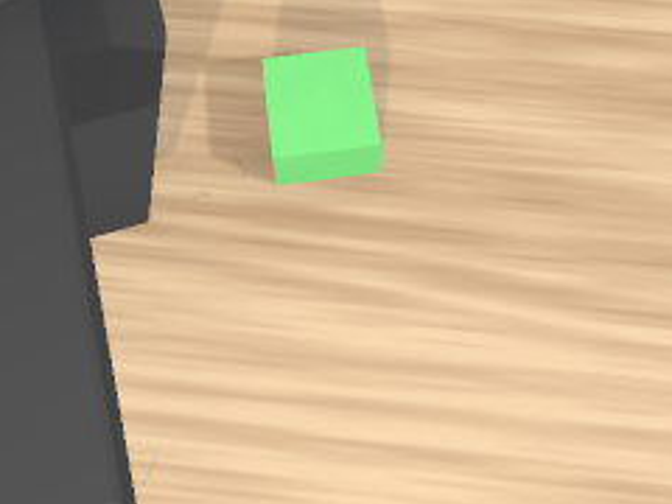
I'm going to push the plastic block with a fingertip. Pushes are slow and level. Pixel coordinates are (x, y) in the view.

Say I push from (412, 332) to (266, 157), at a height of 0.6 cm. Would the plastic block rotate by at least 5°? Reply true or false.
true
